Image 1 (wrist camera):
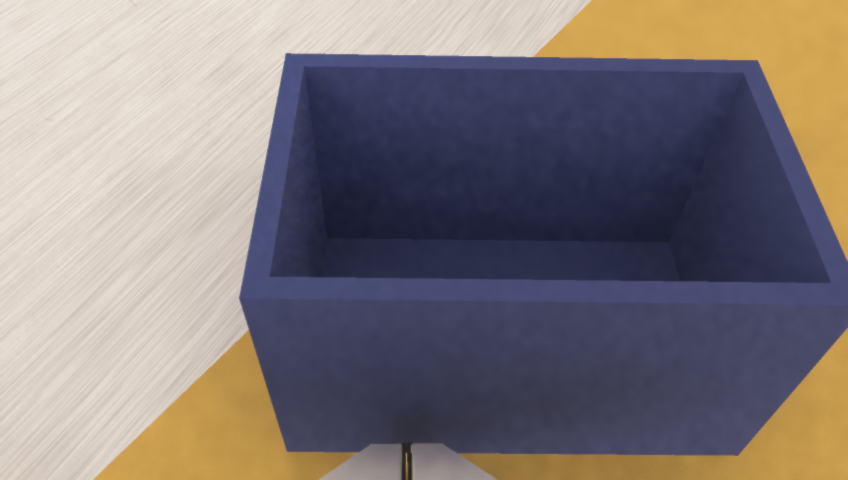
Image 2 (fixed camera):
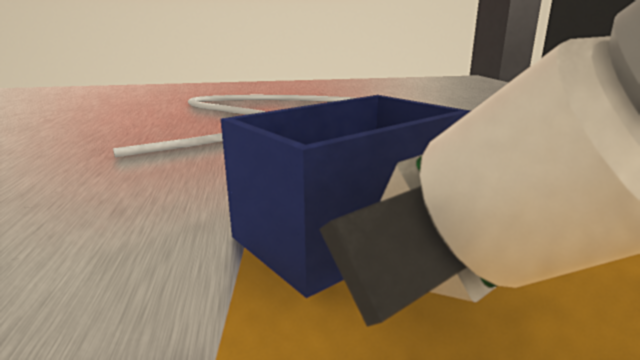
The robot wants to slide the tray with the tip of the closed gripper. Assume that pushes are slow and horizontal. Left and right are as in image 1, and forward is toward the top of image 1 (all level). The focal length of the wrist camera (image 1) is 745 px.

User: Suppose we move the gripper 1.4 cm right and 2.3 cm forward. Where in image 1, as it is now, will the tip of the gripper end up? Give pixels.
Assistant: [474, 368]

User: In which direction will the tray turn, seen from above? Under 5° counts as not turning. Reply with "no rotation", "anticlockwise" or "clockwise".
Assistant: no rotation

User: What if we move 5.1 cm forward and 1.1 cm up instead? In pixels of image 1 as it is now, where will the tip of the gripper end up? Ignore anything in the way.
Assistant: [410, 229]
